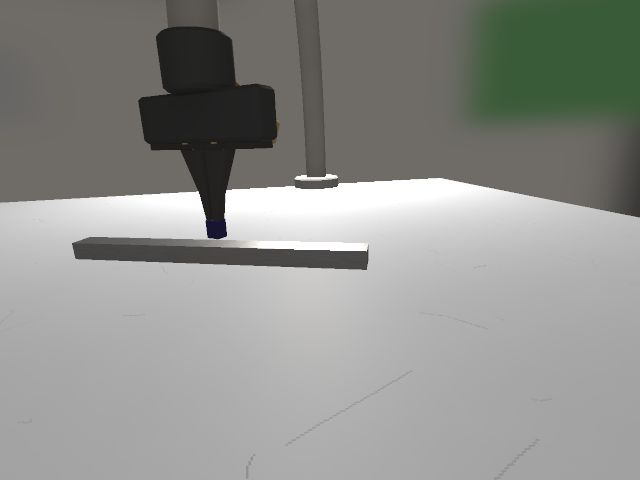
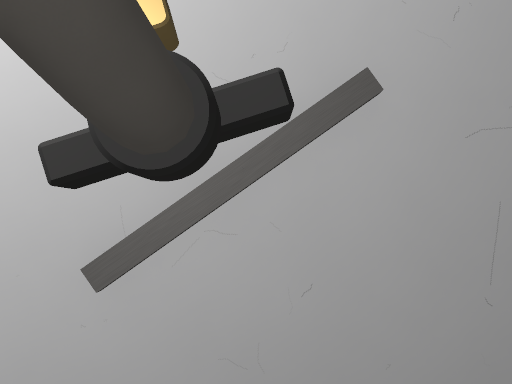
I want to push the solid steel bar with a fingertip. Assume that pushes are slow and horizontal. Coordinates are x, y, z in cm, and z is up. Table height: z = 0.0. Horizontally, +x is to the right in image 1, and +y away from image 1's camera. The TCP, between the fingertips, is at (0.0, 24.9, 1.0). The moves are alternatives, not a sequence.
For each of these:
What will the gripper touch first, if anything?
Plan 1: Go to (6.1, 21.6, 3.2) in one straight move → Nothing
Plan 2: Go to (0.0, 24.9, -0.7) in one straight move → The table
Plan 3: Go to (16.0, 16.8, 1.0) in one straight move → The solid steel bar
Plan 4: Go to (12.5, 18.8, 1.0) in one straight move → The solid steel bar
